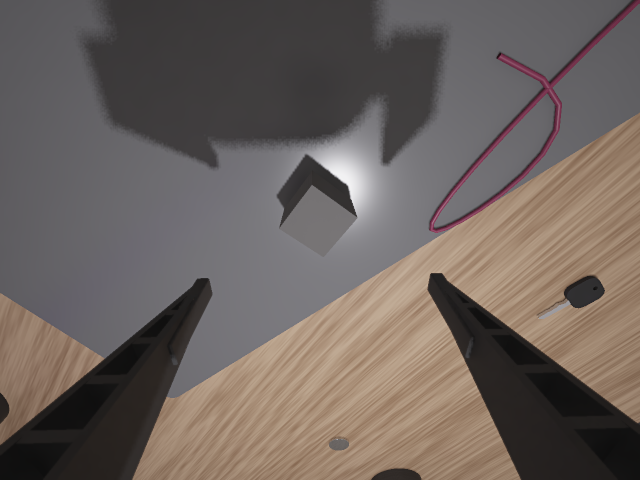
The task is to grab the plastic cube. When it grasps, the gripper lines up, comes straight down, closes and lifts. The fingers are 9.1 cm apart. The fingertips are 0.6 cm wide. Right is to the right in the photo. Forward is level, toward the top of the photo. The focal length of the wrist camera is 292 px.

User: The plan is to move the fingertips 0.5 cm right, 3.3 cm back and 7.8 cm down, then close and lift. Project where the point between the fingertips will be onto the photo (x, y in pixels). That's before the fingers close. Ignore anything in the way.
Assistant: (325, 258)

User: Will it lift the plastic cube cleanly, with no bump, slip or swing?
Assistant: No

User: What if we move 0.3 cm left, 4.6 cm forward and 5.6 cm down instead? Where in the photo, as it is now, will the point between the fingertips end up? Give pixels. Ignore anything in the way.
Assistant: (311, 148)
